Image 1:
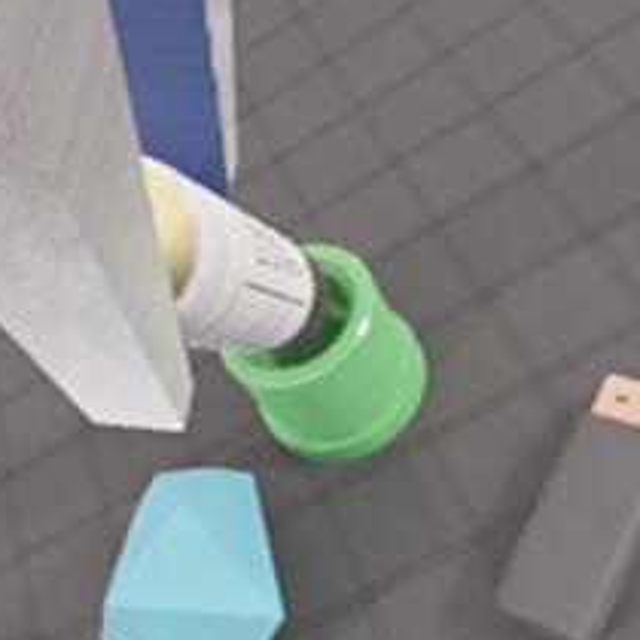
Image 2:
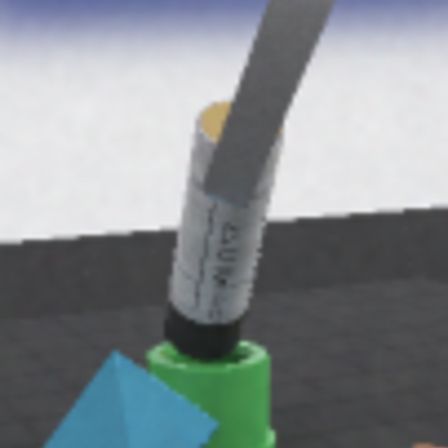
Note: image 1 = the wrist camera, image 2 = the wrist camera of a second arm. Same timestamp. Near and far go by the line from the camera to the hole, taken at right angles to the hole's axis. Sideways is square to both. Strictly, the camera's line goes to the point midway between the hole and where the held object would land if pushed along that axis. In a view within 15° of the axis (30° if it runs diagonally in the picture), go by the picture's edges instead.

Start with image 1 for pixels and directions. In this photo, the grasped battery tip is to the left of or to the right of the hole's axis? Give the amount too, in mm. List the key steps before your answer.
Tip at (274, 298), hole at (292, 313)
Gap along the axis ≈ 5.5 mm
Pushed straight in, it lands at (286, 314)
Its miss has a component of 5.8 px to the left
Scale that way ≈ 5.15 px/mm
Offset = 5.8 / 5.15 = 1.1 mm
Final answer: 1.1 mm left
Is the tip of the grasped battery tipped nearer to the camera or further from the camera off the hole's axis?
further
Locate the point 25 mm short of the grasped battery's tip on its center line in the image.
(235, 285)
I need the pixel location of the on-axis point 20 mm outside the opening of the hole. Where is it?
(247, 250)
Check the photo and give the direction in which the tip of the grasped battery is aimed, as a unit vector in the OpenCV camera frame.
[0.25, -0.09, 0.96]
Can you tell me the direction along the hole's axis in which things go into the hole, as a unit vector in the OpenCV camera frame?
[0.41, 0.43, 0.81]
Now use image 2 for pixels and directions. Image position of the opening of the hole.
(207, 353)
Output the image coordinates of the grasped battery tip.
(201, 333)
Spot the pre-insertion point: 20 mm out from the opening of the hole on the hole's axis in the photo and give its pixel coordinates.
(206, 281)
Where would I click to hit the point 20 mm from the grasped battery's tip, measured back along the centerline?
(211, 280)
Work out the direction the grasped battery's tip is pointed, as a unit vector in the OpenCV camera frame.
[-0.09, 0.76, 0.65]
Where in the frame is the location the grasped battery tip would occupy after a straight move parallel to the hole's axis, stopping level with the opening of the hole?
(202, 353)
